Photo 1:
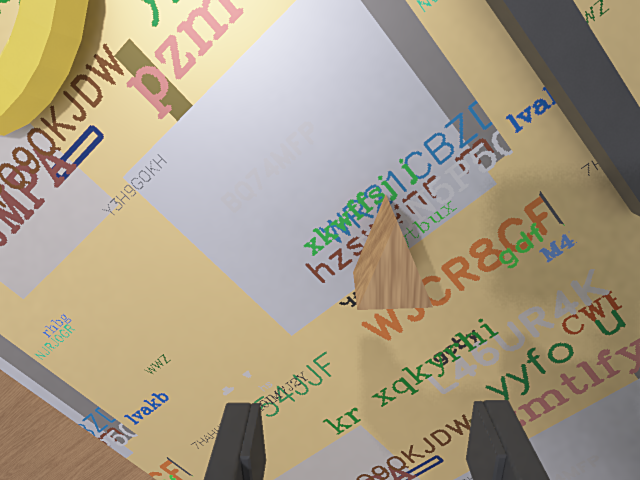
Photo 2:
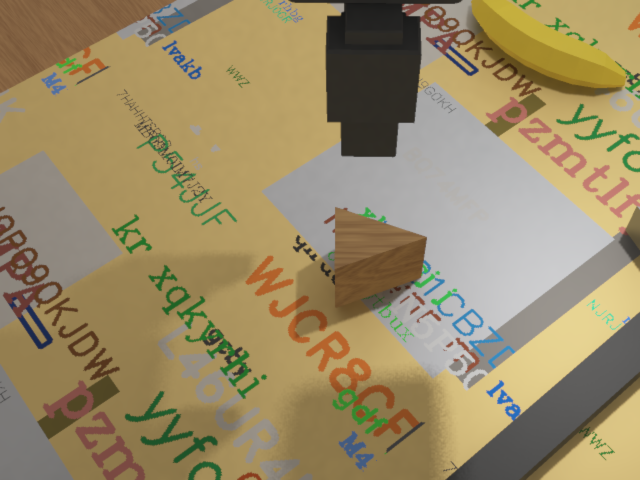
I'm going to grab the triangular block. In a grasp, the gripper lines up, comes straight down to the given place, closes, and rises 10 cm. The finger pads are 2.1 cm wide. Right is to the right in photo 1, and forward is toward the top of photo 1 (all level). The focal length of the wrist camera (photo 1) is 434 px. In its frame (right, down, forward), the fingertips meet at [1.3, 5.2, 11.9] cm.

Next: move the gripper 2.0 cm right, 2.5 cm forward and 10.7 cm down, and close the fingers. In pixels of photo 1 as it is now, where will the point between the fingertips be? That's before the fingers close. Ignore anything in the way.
[391, 213]

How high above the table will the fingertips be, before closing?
1.5 cm

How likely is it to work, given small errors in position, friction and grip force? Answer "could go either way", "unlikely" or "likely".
likely

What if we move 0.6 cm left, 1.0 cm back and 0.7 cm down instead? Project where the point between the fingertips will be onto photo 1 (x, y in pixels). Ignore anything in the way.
[343, 437]

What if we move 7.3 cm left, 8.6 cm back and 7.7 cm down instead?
[205, 436]
